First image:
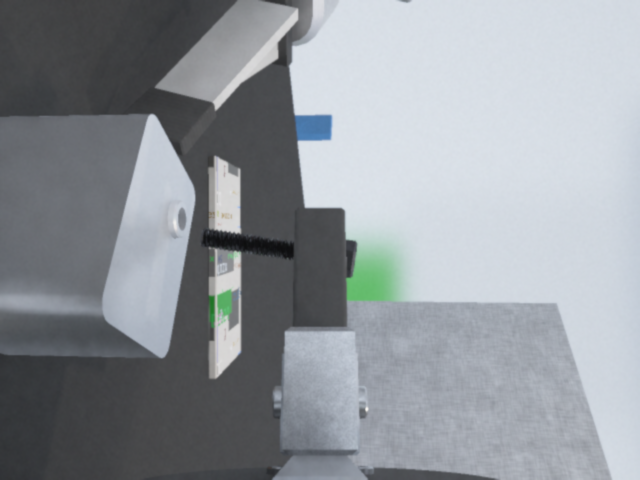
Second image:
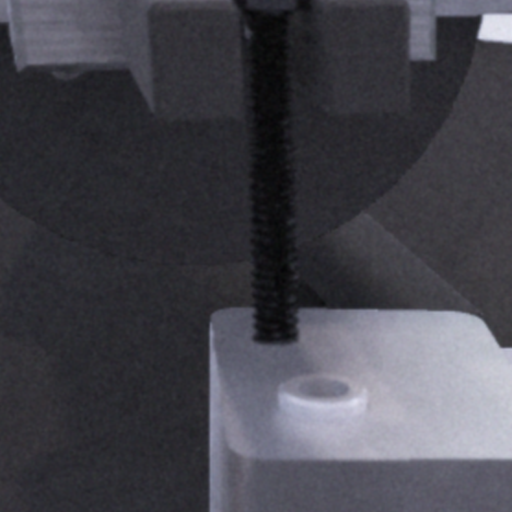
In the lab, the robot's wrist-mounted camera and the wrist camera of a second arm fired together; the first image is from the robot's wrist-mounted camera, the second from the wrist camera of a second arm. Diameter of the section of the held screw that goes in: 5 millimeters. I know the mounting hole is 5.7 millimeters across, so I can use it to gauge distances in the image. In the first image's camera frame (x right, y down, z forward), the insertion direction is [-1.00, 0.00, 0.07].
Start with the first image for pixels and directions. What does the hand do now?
Swing the held screw's back end 8° up in the image, pivoting on its tip. Shift the held screw 4 mm up in the image and 3 mm closer to the camera. Then slide it straight in.
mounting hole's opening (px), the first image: (182, 219)
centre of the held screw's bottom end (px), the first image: (203, 237)
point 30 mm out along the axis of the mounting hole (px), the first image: (307, 219)
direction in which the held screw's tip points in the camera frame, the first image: [-0.98, -0.14, 0.10]
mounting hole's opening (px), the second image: (323, 388)
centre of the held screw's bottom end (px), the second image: (276, 341)
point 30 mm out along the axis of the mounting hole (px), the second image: (336, 91)
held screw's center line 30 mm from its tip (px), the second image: (269, 34)
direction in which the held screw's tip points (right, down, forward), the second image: [-0.02, 0.95, 0.30]
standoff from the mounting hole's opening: 4 mm
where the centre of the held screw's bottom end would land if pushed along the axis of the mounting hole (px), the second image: (275, 379)
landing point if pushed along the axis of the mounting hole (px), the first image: (186, 237)
